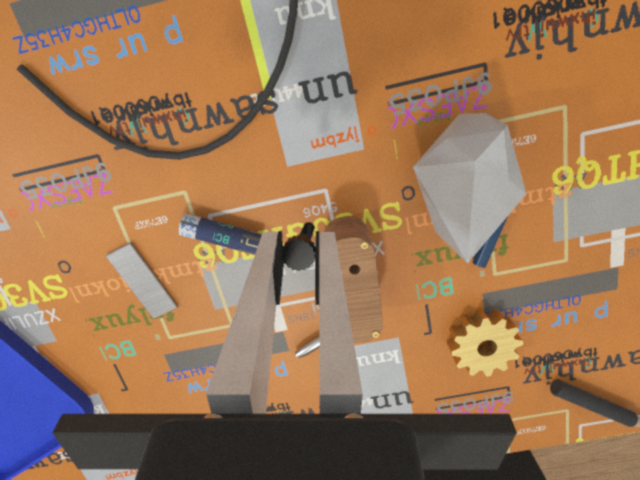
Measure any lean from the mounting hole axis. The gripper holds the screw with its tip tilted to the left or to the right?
The tip is tilted to the right.

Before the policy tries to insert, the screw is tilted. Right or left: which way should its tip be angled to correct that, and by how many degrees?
Left, 6 degrees

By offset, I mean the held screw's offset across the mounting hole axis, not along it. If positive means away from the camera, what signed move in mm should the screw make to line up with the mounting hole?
+36.4 mm

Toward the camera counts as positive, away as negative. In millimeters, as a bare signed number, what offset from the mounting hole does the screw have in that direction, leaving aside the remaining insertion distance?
36.4

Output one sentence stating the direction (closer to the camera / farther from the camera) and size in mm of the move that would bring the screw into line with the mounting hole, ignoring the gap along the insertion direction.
Move it 36.4 mm farther from the camera.

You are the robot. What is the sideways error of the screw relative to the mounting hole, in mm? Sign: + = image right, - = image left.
-22.3 mm

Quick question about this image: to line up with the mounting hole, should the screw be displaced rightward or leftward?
It should be displaced rightward.

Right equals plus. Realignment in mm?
22.3 mm
